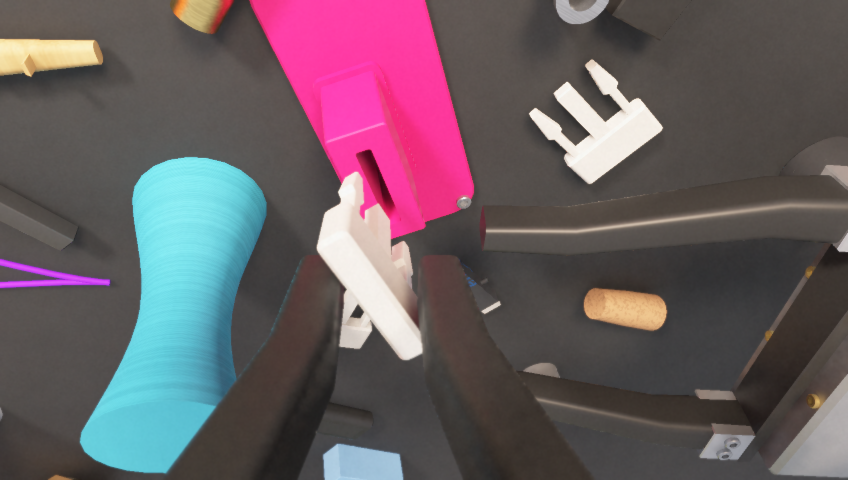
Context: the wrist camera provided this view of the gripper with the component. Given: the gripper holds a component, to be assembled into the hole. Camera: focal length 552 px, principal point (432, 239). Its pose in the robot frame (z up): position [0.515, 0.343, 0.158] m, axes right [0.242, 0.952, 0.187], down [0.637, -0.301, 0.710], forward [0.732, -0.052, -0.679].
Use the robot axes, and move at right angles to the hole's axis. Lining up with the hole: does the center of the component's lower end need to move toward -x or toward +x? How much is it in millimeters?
4.6 mm +x

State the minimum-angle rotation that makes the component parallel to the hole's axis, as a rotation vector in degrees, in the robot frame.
[-1, 20, 0]

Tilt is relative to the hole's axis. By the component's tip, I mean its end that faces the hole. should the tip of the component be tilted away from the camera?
no

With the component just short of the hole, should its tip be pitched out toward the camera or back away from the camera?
Out toward the camera

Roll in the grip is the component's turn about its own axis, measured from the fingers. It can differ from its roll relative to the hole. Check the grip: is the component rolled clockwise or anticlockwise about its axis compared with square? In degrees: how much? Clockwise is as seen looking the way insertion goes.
32 degrees anticlockwise

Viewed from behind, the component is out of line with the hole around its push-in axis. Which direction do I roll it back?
Clockwise

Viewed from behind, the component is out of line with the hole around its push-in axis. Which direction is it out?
Counterclockwise

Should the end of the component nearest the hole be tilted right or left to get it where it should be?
left

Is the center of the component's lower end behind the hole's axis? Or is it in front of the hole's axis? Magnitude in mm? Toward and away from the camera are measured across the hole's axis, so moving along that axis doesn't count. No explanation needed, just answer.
4.3 mm in front

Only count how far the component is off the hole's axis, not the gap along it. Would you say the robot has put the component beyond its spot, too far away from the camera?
No

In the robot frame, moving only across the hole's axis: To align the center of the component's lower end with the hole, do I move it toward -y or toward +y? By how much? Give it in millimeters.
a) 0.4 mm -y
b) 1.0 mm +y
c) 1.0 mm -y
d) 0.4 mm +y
b

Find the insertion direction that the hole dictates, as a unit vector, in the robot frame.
[0.00, 0.00, -1.00]

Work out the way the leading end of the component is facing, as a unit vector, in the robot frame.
[0.34, 0.01, -0.94]
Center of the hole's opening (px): (379, 189)
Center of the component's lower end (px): (377, 214)
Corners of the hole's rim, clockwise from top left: (354, 153), (370, 148), (401, 221), (387, 225)
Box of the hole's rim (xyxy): [354, 148, 401, 225]
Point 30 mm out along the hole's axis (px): (394, 264)
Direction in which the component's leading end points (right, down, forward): [-0.08, -0.45, 0.89]
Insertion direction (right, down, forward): [-0.19, -0.71, 0.68]
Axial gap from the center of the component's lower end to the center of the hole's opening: 15.1 mm
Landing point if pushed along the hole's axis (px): (371, 179)
